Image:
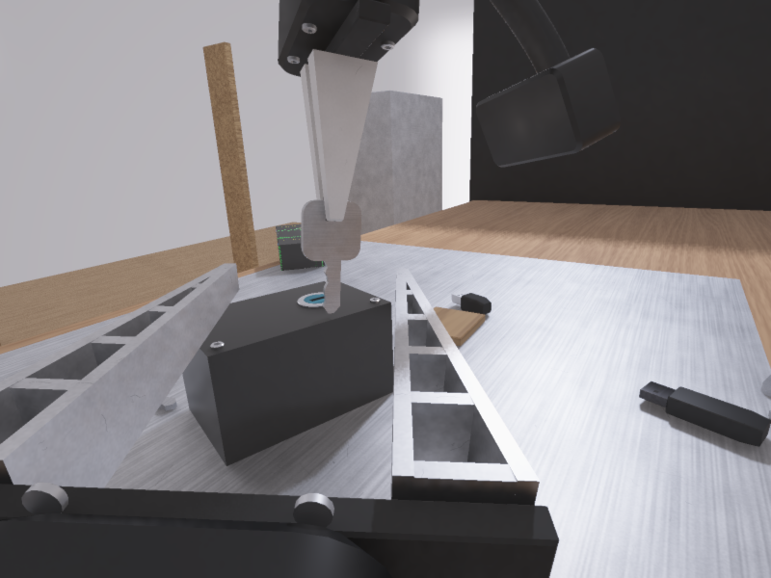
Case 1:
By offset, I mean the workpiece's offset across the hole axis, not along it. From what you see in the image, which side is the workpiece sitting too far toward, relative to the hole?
The right
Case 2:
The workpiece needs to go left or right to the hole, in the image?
Left
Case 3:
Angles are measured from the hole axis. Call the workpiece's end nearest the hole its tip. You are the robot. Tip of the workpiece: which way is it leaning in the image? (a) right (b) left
b
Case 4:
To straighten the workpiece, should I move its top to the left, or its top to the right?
Top to the left
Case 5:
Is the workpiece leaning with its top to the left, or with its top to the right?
Top to the right
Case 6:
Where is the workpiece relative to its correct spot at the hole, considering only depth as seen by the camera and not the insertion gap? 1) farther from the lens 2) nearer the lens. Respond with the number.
2
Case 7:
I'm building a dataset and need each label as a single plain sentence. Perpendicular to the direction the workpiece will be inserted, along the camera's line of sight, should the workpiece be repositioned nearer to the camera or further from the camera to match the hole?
It should be repositioned further from the camera.
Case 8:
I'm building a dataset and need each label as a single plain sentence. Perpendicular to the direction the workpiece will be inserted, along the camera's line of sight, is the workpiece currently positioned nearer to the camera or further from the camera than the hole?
It is positioned nearer to the camera.
